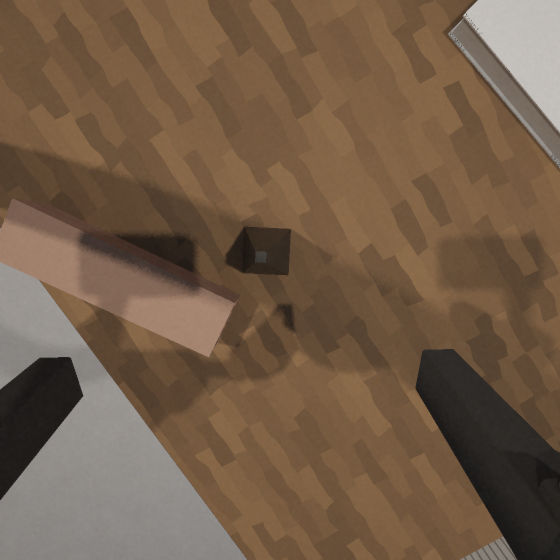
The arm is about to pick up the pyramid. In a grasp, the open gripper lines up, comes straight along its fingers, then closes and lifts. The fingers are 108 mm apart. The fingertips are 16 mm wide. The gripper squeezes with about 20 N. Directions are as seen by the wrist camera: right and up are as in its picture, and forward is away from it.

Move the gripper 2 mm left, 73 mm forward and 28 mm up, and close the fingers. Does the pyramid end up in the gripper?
No

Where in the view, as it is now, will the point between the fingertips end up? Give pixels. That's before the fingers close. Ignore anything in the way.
[257, 283]

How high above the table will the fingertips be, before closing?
65 mm

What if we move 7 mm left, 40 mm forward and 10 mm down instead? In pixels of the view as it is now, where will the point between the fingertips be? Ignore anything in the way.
[241, 369]

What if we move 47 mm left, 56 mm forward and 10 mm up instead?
[164, 319]

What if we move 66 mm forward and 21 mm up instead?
[261, 296]

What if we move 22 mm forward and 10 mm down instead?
[254, 384]
